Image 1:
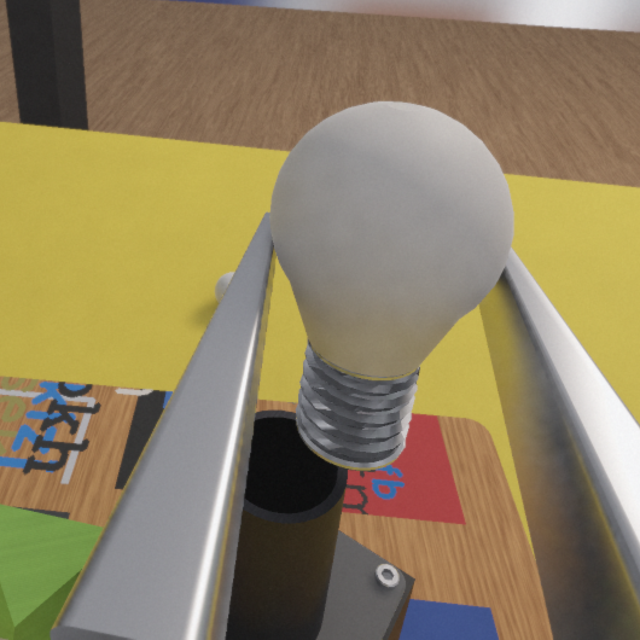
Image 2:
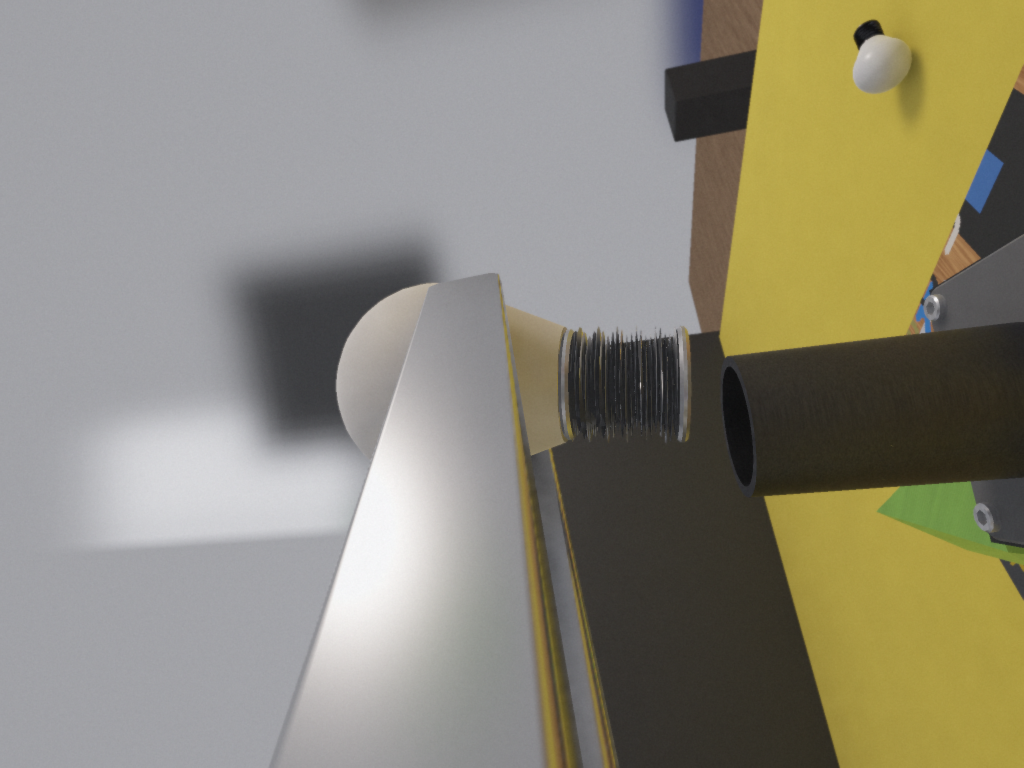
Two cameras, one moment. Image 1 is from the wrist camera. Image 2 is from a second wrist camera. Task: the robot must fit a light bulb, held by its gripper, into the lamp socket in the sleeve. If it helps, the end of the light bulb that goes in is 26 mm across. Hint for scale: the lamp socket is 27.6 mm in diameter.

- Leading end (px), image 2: (686,384)
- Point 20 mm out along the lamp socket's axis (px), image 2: (647,434)

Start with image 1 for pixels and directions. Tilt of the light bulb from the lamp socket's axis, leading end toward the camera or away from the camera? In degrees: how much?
7° toward

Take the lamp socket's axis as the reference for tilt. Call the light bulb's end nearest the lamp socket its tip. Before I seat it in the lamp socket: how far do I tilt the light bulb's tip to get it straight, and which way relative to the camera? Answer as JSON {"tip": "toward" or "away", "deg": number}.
{"tip": "away", "deg": 7}
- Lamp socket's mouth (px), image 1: (280,461)
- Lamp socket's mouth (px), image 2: (736,425)
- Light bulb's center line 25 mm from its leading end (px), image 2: (570,384)
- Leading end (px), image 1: (348,431)
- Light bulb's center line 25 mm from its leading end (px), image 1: (364,342)
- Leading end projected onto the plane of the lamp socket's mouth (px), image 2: (741,378)
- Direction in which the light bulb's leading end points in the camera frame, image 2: [0.97, -0.01, -0.24]
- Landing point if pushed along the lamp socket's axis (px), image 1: (343,463)

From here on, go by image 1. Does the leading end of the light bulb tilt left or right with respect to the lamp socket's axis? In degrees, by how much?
1° left

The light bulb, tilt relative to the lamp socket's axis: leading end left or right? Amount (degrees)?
1° left
